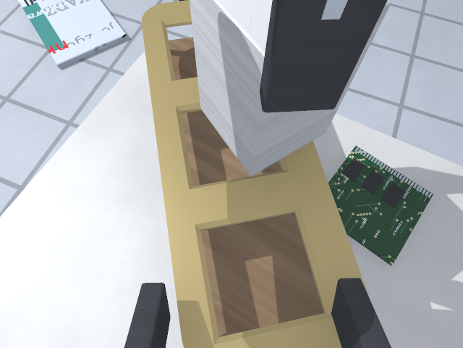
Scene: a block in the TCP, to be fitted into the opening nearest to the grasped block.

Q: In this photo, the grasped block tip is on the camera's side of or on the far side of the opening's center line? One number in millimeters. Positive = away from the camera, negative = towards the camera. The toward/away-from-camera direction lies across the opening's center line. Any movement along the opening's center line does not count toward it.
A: 4.6
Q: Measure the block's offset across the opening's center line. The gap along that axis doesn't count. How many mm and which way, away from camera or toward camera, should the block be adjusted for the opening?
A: 4.6 mm toward the camera.
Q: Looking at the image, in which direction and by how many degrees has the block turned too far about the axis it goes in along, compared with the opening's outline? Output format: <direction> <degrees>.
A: counterclockwise 21
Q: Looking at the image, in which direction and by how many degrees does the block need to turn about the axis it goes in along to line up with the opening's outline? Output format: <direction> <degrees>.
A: clockwise 21
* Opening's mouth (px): [229, 137]
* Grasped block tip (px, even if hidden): [262, 121]
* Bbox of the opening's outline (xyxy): [180, 96, 283, 184]
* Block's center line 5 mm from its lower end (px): [263, 114]
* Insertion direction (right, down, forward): [-0.02, 0.43, 0.90]
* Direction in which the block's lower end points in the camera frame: [-0.02, 0.43, 0.90]
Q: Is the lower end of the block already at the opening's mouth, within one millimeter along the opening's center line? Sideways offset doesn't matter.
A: No
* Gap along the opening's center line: 9.0 mm
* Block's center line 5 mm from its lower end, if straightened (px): [263, 114]
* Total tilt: 0 degrees
